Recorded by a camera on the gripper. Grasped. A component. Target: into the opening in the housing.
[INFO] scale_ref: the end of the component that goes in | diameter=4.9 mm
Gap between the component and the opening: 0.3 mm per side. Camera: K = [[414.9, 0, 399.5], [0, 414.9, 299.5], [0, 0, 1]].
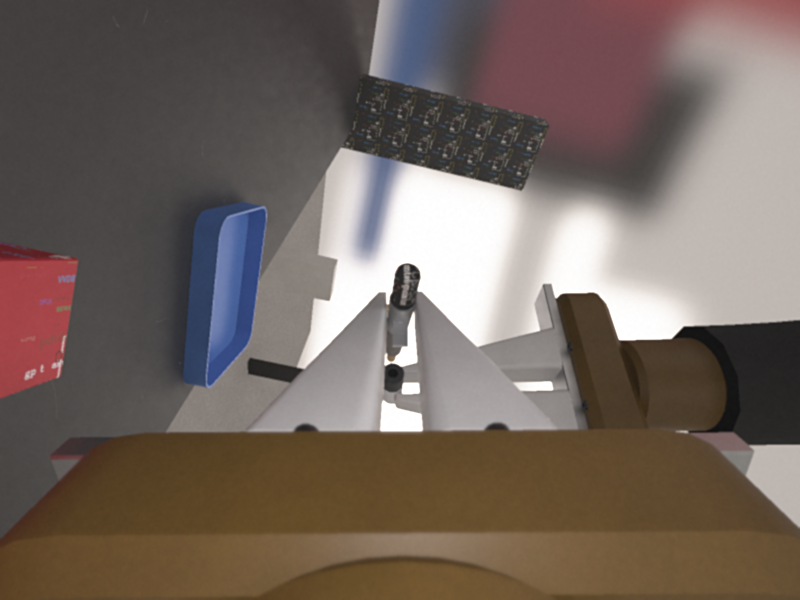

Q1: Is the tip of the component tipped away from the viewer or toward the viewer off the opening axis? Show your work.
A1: If it were straight, the component would be seen about 25° from end-on
It's seen about 24° from end-on
Its back end leans 25 - 24 = 1° toward the viewer, so its tip points away from the viewer
Answer: Away
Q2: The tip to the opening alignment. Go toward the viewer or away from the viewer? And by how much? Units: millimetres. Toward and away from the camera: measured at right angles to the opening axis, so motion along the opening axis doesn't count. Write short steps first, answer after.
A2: Tip at (391, 358), opening at (392, 373)
Gap along the axis ≈ 20.0 mm
Pushed straight in, it lands at (390, 374)
Its miss has a component of 1.1 px toward the viewer
Scale that way ≈ 1.74 px/mm
Offset = 1.1 / 1.74 = 0.6 mm
Answer: 0.6 mm away
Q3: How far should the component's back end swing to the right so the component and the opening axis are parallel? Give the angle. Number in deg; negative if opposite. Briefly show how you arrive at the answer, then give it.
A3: Tip at (391, 358)
50 mm back along its center line: (401, 307)
If it were straight, that would be at (393, 303)
The difference has a component of 8.0 px to the right
At about 2.54 px/mm, that's 8.0 / 2.54 = 3.1 mm
Its back end leans asin(3.1 / 50) = 4° that way, so its tip points to the left
Answer: -4
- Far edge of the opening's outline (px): (393, 368)
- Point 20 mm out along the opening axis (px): (393, 357)
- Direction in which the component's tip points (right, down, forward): [-0.10, 0.52, 0.85]
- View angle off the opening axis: 23°
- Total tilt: 4°
